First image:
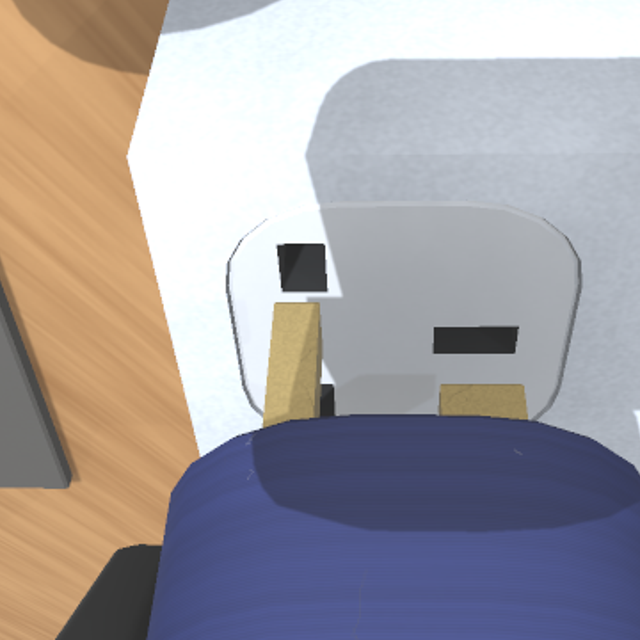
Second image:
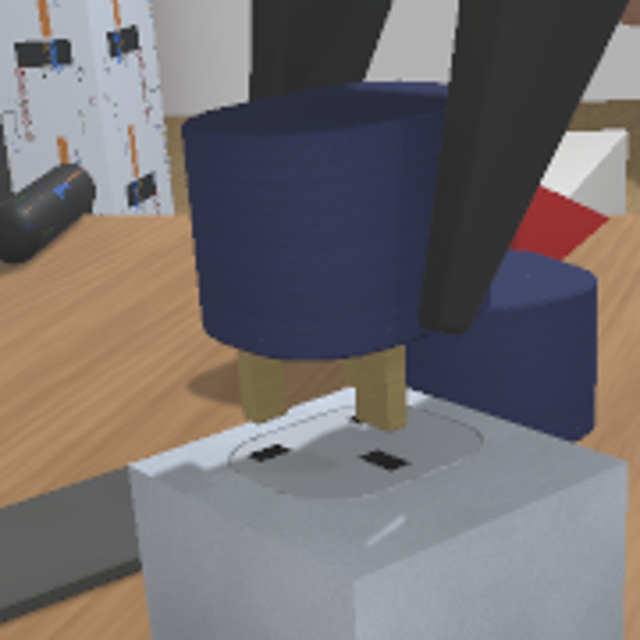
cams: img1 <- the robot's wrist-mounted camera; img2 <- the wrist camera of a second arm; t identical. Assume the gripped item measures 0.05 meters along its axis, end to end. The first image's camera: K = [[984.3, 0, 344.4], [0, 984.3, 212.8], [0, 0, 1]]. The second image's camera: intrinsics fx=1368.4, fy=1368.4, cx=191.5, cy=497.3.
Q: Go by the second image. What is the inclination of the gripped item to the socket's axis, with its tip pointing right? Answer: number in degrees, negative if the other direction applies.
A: 0

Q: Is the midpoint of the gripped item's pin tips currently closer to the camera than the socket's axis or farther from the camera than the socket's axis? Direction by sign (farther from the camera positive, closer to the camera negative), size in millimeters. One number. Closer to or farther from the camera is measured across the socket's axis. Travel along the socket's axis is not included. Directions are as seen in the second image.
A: -0.1

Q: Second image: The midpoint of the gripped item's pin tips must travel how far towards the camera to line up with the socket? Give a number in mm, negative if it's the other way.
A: -0.1
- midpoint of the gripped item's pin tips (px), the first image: [403, 392]
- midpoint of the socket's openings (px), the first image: [401, 340]
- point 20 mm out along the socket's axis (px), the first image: [406, 521]
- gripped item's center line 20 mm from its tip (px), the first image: [407, 591]
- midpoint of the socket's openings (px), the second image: [354, 448]
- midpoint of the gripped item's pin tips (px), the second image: [352, 413]
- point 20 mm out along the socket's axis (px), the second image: [347, 335]
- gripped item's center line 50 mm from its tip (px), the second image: [333, 106]
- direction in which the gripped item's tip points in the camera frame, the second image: [0.11, 0.91, 0.41]
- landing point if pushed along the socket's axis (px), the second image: [354, 448]
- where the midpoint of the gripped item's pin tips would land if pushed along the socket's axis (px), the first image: [401, 341]
